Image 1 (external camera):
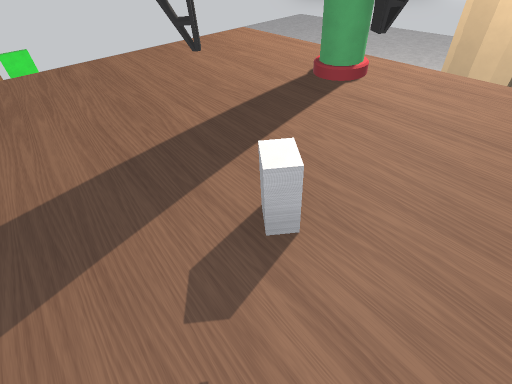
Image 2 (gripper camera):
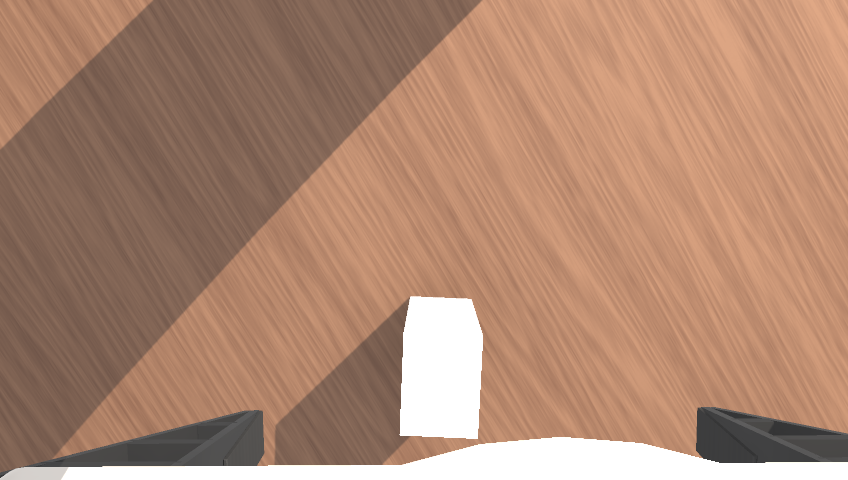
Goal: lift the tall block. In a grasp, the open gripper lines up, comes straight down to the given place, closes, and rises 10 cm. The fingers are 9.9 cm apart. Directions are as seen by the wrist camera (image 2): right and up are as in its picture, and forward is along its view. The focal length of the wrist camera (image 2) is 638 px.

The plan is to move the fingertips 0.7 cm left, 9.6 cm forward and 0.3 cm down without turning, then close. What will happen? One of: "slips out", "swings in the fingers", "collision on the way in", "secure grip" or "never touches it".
secure grip

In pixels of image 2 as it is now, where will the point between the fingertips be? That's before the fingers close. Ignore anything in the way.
(439, 362)

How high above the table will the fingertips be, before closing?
3.5 cm

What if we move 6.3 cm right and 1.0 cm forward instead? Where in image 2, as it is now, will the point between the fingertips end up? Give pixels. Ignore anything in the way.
(732, 418)

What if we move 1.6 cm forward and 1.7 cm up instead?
(473, 345)

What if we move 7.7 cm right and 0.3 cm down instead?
(815, 445)

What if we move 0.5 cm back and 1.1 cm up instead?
(480, 389)

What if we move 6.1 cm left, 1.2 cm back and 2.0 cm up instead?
(194, 354)

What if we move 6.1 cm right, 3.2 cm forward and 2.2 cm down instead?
(687, 473)

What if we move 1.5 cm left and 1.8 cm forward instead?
(415, 409)

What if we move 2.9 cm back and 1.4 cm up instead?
(492, 400)
